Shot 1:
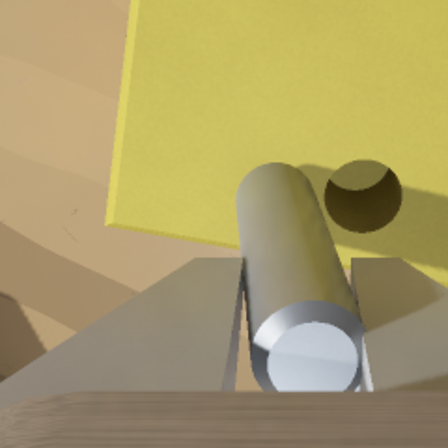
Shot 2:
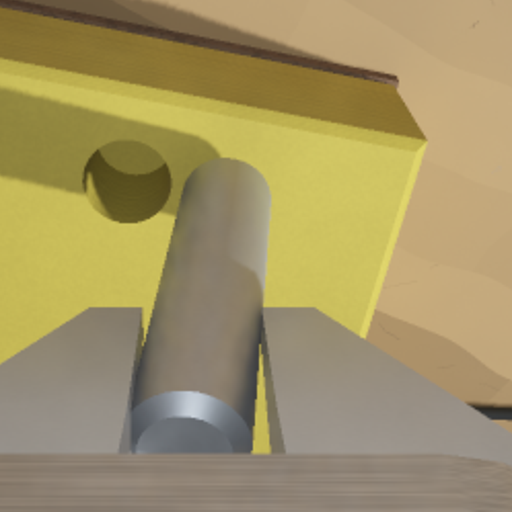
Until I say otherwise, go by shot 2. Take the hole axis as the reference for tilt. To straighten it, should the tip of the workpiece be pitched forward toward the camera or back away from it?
The tip should be pitched back away from the camera.

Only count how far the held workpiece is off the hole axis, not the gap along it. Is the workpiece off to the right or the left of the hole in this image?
The right

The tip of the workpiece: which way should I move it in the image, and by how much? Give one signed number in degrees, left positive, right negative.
5°
